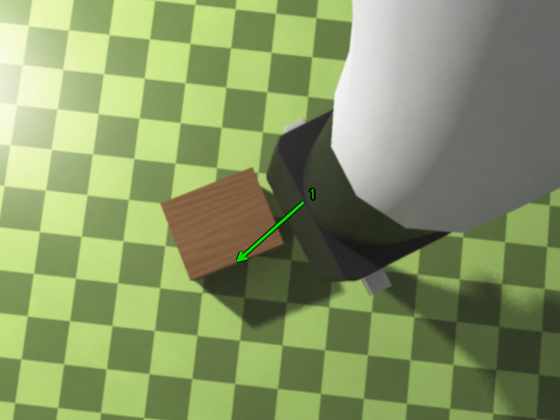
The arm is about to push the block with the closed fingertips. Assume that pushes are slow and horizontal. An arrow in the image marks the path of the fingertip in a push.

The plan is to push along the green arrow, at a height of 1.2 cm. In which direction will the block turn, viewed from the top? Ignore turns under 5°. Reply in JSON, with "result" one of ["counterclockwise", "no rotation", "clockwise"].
{"result": "clockwise"}
